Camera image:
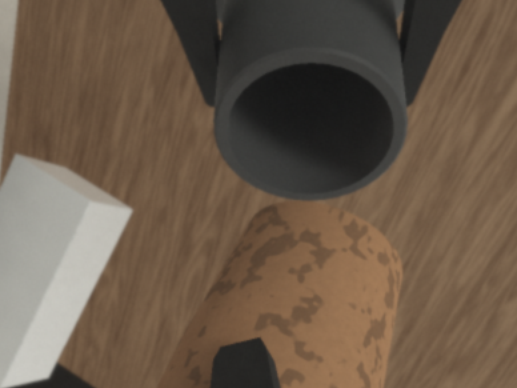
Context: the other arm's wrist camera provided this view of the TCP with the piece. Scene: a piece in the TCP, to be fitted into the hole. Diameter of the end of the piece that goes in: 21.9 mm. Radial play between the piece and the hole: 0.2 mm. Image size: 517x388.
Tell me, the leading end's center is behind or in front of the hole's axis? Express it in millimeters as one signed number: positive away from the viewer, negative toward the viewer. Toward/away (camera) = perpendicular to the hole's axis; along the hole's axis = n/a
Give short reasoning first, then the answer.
Leading end at (323, 257), hole at (310, 134)
Gap along the axis ≈ 22.4 mm
Pushed straight in, it lands at (320, 123)
Its miss has a component of 11.2 px toward the viewer
Scale that way ≈ 5.92 px/mm
Offset = 11.2 / 5.92 = 1.9 mm
=> -1.9
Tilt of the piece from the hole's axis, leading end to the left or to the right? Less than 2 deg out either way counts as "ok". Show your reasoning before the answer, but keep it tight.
Leading end at (323, 257)
10 mm back along its center line: (297, 328)
If it were straight, that would be at (324, 329)
The difference has a component of 27.9 px to the left
At about 9.14 px/mm, that's 27.9 / 9.14 = 3.1 mm
Its tail end leans asin(3.1 / 10) = 18° that way, so its leading end points to the right
=> right
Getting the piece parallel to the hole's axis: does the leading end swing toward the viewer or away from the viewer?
away
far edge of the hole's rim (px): (311, 193)
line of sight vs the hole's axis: 42 deg
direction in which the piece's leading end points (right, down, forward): [0.30, -0.85, 0.43]
